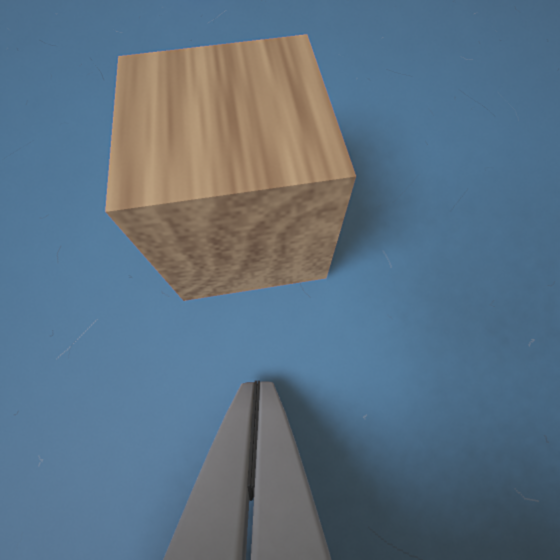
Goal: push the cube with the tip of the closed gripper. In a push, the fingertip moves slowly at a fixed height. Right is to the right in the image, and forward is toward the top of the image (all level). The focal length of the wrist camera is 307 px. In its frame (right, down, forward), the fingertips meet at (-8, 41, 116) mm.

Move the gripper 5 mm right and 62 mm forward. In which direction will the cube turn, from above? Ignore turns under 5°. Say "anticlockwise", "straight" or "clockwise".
anticlockwise
